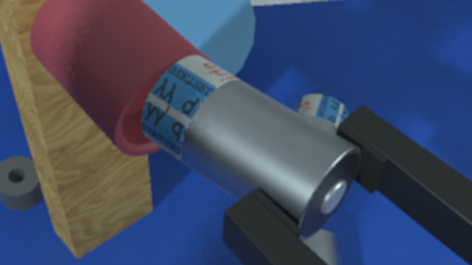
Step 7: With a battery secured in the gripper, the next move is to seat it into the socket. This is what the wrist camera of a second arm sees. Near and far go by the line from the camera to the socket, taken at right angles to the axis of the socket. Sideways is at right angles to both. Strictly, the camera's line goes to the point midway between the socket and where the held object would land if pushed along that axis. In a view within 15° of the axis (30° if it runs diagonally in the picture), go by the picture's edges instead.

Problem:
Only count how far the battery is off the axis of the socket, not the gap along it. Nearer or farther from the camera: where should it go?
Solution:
farther

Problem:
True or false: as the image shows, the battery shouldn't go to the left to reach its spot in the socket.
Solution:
False

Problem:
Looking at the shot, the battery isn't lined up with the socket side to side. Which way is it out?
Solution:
Right

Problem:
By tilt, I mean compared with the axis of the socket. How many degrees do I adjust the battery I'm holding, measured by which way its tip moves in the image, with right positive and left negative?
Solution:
9.1°

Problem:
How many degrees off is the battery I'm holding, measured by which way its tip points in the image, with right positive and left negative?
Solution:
-9.1°

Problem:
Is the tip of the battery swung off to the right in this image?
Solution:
No.
